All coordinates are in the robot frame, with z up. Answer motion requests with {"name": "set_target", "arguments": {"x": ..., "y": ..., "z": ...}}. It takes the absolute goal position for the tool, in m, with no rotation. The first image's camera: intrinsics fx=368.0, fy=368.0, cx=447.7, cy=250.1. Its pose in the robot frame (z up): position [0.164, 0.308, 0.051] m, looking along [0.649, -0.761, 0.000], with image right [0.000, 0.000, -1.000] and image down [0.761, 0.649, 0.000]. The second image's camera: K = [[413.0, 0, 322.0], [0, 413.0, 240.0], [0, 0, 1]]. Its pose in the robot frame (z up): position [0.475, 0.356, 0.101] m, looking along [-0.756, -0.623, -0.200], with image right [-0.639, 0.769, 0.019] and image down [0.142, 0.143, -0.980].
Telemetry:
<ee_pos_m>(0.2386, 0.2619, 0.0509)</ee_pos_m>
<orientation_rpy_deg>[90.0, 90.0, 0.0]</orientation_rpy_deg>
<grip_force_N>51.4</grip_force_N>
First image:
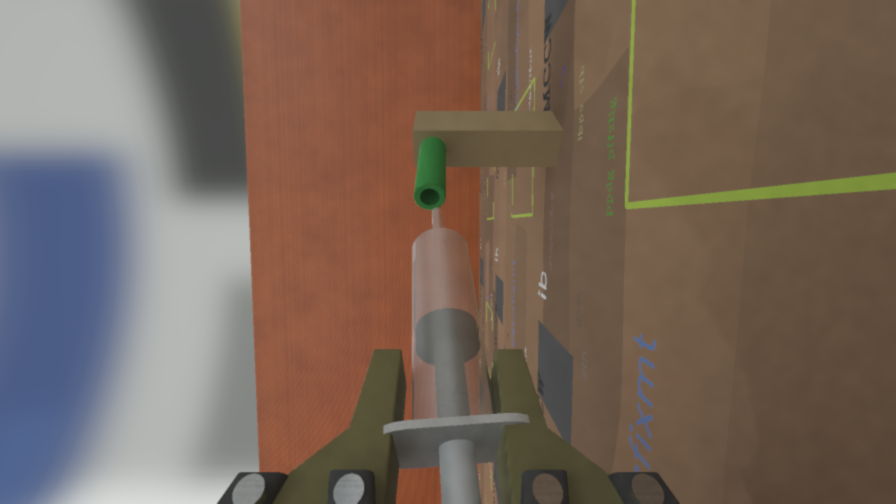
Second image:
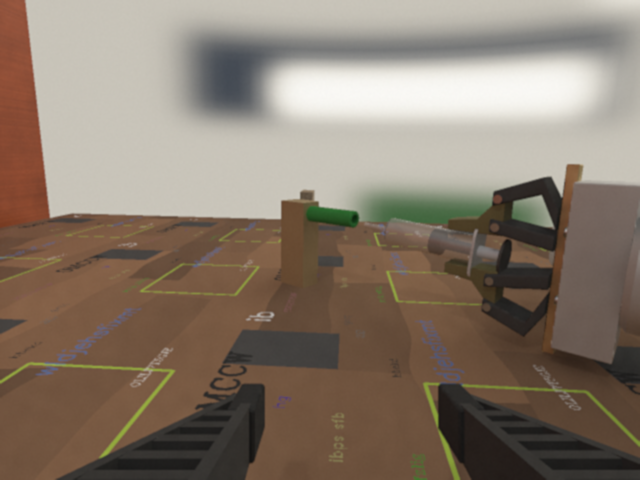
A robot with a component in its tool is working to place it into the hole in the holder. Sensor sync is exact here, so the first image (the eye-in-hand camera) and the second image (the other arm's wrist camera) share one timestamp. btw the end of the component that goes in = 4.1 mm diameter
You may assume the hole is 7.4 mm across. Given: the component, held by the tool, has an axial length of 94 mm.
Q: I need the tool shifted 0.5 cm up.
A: {"name": "set_target", "arguments": {"x": 0.2386, "y": 0.2619, "z": 0.0559}}

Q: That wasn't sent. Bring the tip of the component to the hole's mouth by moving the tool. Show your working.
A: Now at (0.2386, 0.2619, 0.0509)
Move by (-0.0001, -0.0092, 0.0028)
x: 0.2386 - 0.0001 = 0.2385
y: 0.2619 - 0.0092 = 0.2527
z: 0.0509 + 0.0028 = 0.0537
=> {"name": "set_target", "arguments": {"x": 0.2385, "y": 0.2527, "z": 0.0537}}
